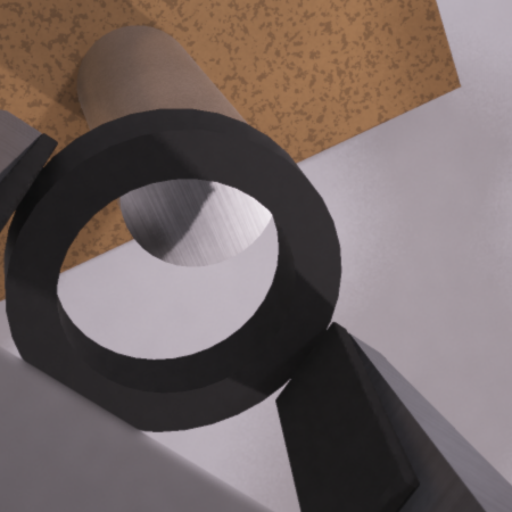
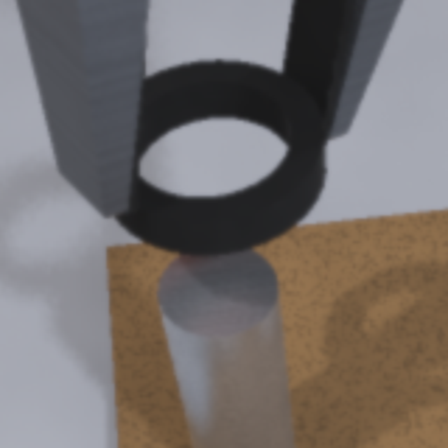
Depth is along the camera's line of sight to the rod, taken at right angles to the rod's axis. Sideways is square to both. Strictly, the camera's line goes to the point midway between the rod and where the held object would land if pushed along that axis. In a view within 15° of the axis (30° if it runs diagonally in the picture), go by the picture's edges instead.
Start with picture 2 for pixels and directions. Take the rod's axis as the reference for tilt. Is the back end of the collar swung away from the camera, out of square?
Yes
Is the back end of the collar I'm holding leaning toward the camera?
No.
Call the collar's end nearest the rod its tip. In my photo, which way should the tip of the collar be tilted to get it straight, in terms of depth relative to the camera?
Away from the camera
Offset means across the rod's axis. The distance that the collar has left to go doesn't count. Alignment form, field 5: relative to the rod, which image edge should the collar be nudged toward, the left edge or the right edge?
Left edge
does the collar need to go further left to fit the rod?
yes
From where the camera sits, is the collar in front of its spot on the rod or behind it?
behind
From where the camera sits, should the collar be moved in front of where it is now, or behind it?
in front
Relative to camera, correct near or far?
Near
